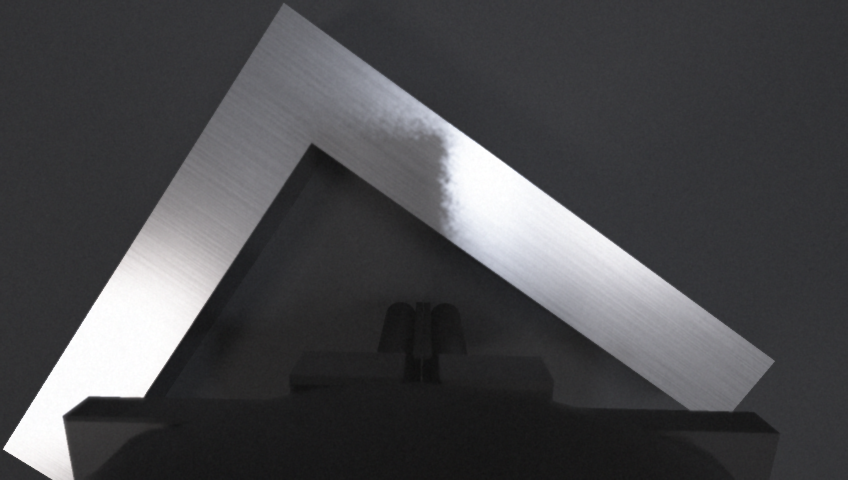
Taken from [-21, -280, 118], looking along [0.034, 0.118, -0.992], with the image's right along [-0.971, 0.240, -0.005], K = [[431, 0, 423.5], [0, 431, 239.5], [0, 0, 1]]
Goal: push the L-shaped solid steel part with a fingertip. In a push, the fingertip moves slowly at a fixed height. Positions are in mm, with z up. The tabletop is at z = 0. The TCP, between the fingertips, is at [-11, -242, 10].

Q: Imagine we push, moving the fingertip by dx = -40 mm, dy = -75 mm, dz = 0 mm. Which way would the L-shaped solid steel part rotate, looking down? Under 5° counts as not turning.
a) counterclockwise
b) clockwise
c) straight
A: a

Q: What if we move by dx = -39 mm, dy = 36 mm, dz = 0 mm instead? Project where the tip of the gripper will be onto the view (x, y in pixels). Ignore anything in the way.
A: [597, 433]
